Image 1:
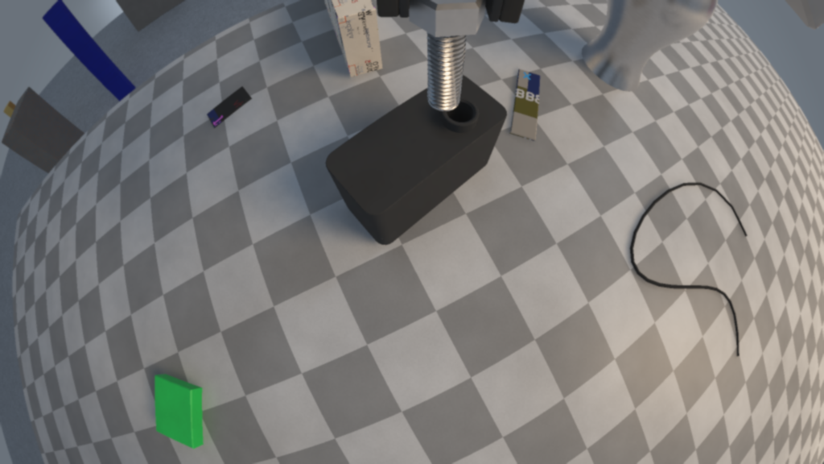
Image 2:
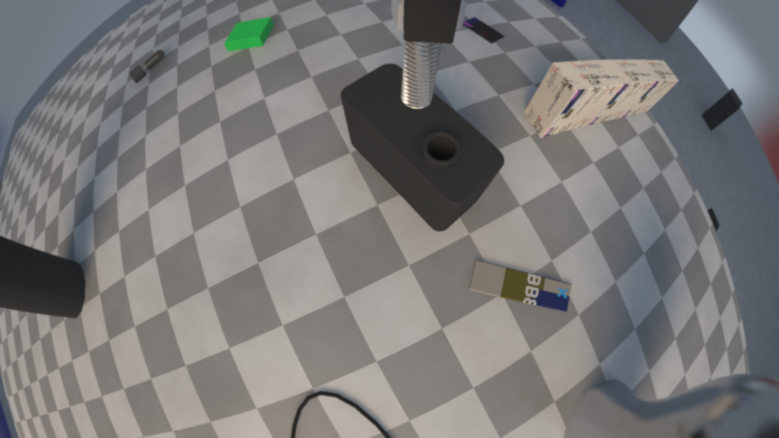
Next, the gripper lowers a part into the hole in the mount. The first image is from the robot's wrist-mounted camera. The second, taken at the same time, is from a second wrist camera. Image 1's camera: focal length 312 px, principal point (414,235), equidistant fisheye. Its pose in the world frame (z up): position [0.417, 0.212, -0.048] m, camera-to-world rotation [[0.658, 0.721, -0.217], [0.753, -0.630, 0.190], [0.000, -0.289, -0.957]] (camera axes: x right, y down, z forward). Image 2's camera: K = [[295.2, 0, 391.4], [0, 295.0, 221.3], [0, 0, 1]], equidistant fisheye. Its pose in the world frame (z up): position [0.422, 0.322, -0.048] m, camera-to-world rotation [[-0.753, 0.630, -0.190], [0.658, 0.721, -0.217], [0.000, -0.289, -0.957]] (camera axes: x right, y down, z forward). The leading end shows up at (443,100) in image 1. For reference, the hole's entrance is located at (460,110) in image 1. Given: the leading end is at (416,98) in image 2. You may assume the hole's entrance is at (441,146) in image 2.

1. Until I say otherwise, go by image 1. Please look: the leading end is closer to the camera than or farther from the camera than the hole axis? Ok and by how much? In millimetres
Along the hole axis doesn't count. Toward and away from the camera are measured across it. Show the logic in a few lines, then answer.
Image 1: leading end at (443,100), hole at (460,110)
Image 2: leading end at (416,98), hole at (441,146)
Let g be the gap along the axis, d the offset away from image 1's camera, and s the offset to the right in image 1
s ≈ -7.3 mm
In image 1 it looks 2.6 mm out along the axis: 0.65 g + 0.76 d + 0.03 s = 2.6
In image 2 it looks -14.5 mm across the axis (right is positive): 0.99 d + 0.13 s = -14.5
Solving: g = 20.3 mm, d = -13.7 mm
Final answer: closer, 13.7 mm
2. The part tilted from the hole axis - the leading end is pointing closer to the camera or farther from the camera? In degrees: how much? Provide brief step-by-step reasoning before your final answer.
Leading end at (443,100)
30 mm back along its center line: (446,35)
If it were straight, that would be at (450,36)
The difference has a component of 0.4 px farther from the camera
At about 1.89 px/mm, that's 0.4 / 1.89 = 0.2 mm
Its back end leans asin(0.2 / 30) = 0° that way
Final answer: 0 degrees
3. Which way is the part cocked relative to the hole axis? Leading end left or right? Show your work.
Leading end at (443,100)
30 mm back along its center line: (446,35)
If it were straight, that would be at (450,36)
The difference has a component of 4.1 px left
At about 3.42 px/mm, that's 4.1 / 3.42 = 1.2 mm
Its back end leans asin(1.2 / 30) = 2° that way, so its leading end points right
Final answer: right
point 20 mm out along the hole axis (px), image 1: (466,79)
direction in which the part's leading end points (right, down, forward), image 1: [0.04, 0.30, 0.95]
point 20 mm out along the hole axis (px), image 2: (449,119)
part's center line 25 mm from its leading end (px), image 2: (422,47)
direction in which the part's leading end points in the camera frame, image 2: [-0.01, 0.33, 0.95]
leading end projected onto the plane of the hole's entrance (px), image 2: (413,127)
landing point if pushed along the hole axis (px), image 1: (439,131)
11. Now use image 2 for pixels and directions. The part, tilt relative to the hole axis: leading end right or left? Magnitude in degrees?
0 degrees
